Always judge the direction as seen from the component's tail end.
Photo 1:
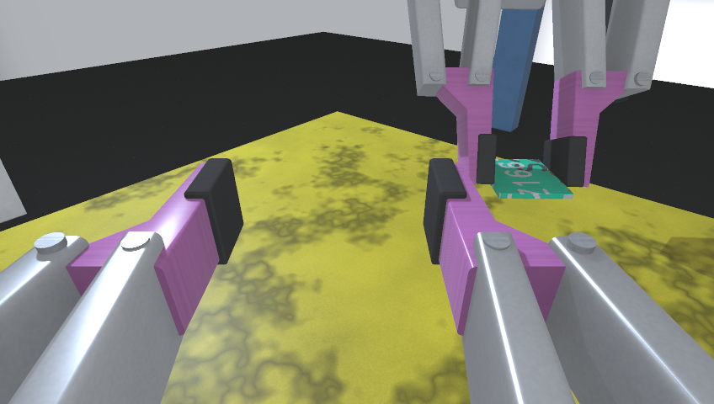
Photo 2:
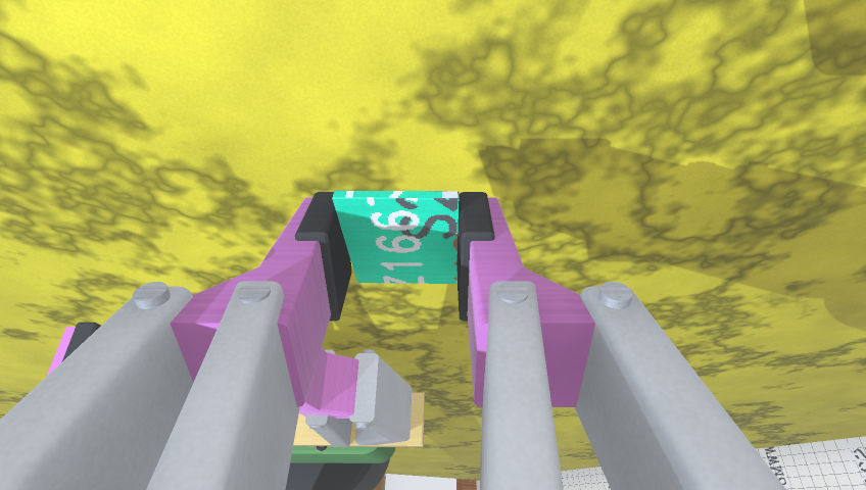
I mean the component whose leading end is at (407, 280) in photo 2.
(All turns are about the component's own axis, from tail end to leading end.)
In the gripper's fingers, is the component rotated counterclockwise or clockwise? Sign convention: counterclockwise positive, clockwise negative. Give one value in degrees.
-1.1
